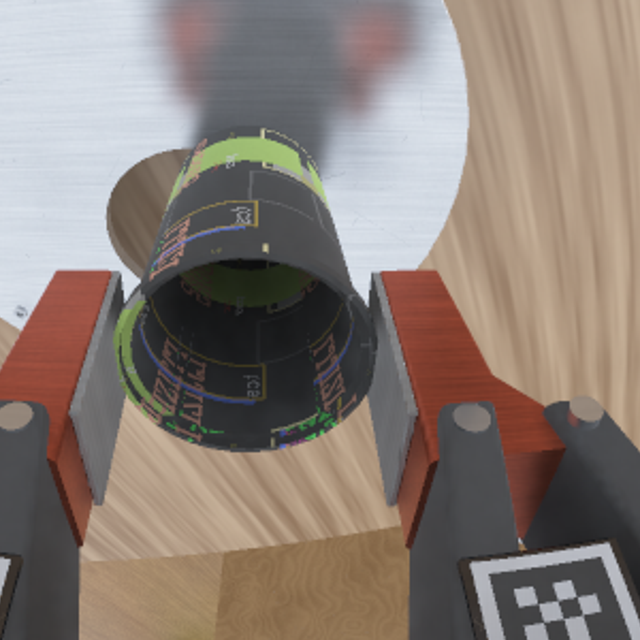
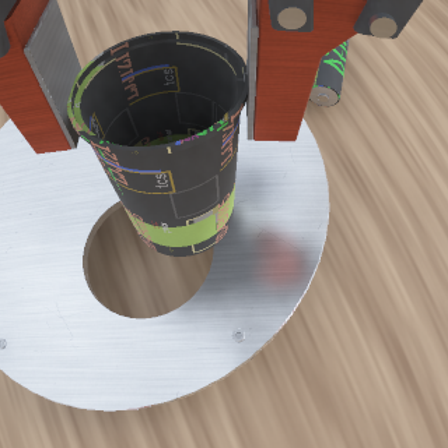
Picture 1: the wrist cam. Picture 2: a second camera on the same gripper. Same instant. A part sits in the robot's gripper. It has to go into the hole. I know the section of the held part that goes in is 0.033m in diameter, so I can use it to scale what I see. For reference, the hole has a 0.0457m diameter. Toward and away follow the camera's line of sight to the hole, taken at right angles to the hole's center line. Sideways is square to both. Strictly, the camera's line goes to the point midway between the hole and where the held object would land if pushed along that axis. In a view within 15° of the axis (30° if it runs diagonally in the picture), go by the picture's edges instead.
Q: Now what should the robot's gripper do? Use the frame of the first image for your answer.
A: Tilt the part's rear end 3 degrees left and 6 degrees away from the camera, pivoting on its leading end. Move the part 10.2 mm left and 14.9 mm away from the camera. Then guide it straight in.
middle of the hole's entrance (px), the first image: [197, 231]
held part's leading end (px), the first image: [248, 193]
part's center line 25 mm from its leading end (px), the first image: [247, 251]
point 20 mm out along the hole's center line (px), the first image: [184, 284]
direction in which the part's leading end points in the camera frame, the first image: [0.00, -0.50, 0.86]
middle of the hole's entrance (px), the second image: [145, 251]
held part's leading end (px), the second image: [183, 212]
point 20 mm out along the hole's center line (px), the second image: [127, 228]
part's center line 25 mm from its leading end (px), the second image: [173, 167]
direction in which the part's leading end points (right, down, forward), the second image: [0.00, 0.25, 0.97]
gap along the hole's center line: 2.1 mm
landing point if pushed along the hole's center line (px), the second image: [184, 215]
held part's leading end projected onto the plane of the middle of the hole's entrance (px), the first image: [249, 188]
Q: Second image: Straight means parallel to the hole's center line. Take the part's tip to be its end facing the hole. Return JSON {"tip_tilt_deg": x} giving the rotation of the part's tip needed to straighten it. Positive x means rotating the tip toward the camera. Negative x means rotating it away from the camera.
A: {"tip_tilt_deg": -3}
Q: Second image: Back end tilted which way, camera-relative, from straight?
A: Away from the camera.
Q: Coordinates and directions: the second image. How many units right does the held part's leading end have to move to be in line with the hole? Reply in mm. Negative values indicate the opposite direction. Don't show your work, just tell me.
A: -17.4
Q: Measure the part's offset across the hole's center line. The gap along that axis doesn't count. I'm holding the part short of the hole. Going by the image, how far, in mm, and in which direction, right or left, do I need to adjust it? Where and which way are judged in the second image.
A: 17.4 mm, left
